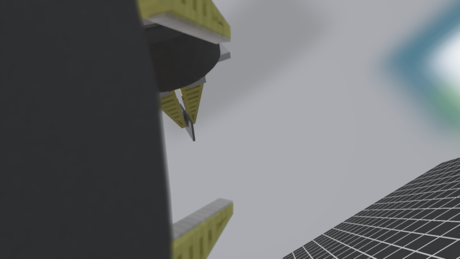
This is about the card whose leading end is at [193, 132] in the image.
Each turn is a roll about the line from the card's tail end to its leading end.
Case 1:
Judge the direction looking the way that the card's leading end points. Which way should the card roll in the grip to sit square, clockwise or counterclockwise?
clockwise
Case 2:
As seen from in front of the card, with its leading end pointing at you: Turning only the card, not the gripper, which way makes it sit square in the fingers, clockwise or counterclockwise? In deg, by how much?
counterclockwise, 6.2°
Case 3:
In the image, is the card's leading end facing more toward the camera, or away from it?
toward
